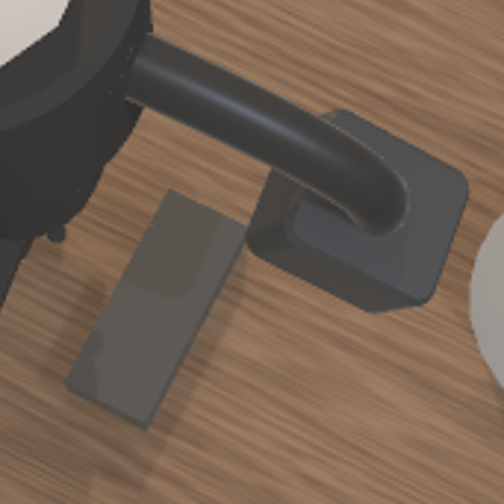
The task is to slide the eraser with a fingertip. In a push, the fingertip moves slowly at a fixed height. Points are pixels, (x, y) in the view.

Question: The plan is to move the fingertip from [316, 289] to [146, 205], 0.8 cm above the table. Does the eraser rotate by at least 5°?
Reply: Yes
